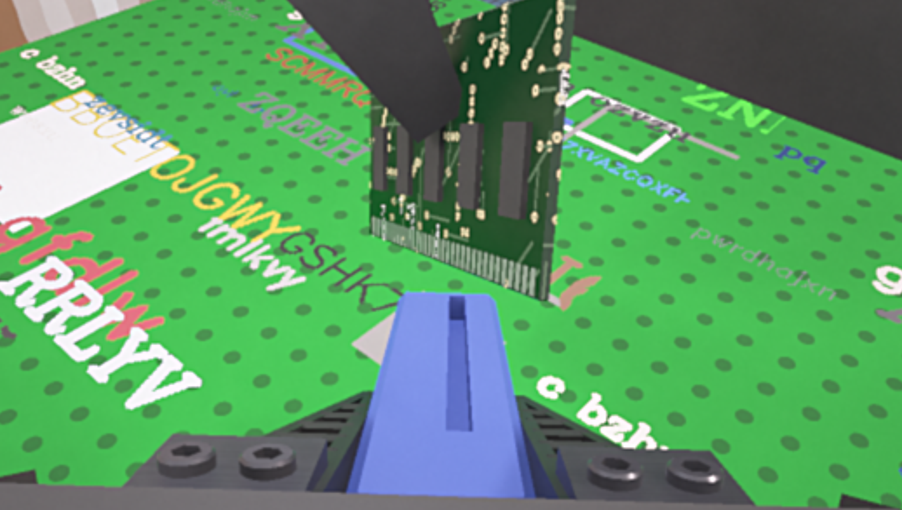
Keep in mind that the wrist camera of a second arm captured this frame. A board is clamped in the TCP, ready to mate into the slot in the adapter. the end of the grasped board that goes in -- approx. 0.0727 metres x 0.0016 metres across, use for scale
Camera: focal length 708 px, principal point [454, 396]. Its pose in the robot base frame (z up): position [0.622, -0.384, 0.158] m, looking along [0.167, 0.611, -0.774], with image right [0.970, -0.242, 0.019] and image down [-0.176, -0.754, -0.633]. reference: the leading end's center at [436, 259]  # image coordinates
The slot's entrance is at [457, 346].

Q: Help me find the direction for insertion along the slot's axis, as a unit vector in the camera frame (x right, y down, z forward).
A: [-0.03, 0.92, 0.39]
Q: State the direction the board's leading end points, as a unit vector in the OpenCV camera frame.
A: [-0.04, 0.94, 0.33]
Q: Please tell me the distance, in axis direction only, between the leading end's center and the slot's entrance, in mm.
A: 17.5
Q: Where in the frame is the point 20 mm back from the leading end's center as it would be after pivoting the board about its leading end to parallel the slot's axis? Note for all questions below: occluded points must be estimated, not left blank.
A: [440, 138]
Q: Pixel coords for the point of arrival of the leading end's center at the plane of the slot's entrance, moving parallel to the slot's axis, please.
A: [434, 353]
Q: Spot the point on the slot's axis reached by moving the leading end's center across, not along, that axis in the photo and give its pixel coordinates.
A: [461, 255]
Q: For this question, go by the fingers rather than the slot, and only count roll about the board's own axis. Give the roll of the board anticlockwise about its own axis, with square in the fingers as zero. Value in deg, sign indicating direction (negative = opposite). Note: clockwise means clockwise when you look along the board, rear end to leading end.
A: +23.9
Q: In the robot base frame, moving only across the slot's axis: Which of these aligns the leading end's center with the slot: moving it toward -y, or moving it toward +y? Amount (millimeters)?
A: 2.8 mm +y
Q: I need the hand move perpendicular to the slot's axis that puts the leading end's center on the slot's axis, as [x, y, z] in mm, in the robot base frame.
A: [5.2, 2.8, -2.2]
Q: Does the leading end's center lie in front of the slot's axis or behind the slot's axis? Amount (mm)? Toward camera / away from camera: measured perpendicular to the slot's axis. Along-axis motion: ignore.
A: 4.6 mm in front
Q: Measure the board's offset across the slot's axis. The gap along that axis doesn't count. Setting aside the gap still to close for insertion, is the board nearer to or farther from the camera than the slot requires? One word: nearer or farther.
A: nearer
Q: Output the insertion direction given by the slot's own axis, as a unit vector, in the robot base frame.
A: [-0.13, -0.45, -0.88]
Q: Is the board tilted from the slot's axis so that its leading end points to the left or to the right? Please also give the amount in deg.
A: 0.6° left
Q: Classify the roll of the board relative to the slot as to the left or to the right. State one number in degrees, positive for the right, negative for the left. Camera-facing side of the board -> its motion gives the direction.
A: +23.9
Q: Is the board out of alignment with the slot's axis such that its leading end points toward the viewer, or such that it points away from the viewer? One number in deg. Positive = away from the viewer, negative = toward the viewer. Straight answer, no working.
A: -3.7
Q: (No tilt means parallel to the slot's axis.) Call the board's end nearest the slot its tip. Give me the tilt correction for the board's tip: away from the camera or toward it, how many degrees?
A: Away from the camera, 3.7°
